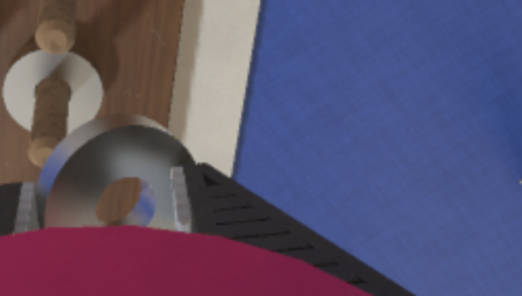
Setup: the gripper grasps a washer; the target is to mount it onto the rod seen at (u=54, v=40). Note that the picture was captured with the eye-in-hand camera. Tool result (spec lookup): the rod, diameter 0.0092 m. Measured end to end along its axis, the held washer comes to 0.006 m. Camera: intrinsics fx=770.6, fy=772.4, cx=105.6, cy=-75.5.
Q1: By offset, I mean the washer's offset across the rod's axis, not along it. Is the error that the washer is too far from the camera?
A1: Yes

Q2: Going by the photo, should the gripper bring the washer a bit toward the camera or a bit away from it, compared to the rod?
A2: A bit toward the camera, 2.9 mm.

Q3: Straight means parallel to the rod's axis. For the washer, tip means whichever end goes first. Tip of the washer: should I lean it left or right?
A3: Right.

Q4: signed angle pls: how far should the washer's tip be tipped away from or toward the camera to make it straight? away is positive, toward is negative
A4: -15°
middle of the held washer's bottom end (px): (112, 191)
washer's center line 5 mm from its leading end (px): (123, 204)
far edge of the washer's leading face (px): (115, 268)
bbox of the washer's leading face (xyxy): [34, 112, 185, 270]
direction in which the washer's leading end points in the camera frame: [-0.34, -0.09, 0.94]
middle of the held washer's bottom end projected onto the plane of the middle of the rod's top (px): (108, 53)
